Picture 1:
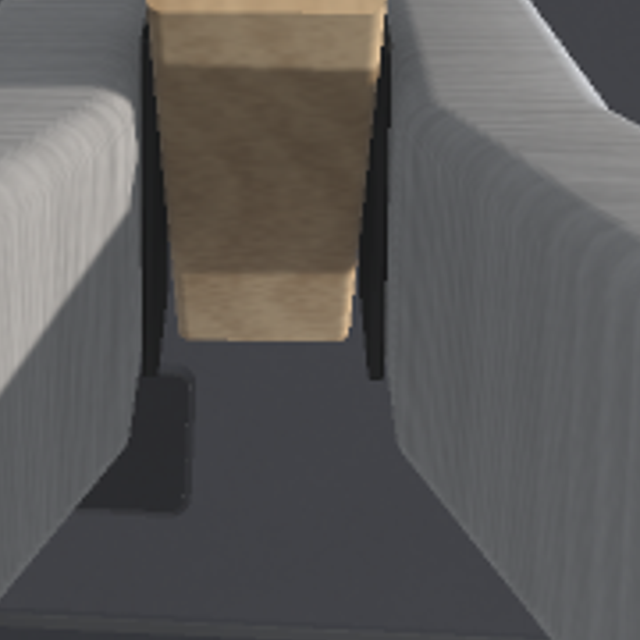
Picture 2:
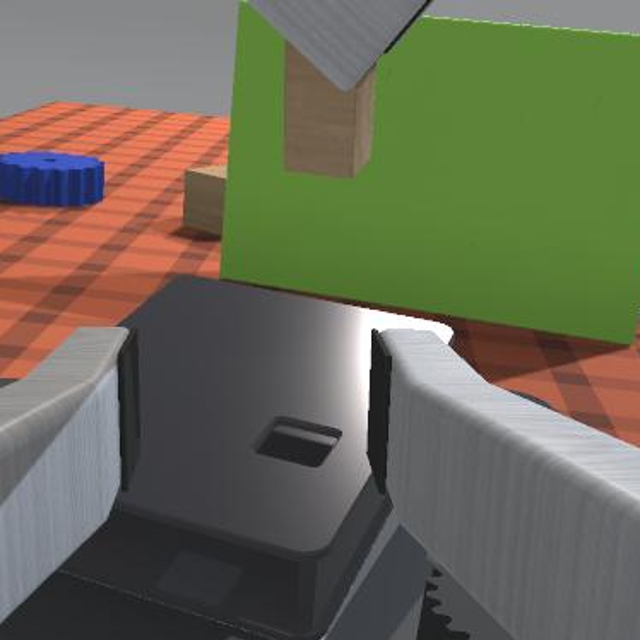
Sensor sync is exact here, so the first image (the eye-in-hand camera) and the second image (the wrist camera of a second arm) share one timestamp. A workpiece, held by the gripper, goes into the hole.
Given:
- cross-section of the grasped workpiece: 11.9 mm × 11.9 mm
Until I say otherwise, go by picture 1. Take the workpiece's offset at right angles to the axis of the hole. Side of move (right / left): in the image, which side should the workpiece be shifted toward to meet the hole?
Left

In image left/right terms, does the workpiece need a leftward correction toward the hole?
Yes

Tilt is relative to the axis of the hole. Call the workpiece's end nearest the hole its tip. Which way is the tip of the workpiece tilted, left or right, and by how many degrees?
Right, 3 degrees

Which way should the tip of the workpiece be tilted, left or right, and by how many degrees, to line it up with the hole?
Left, 3 degrees
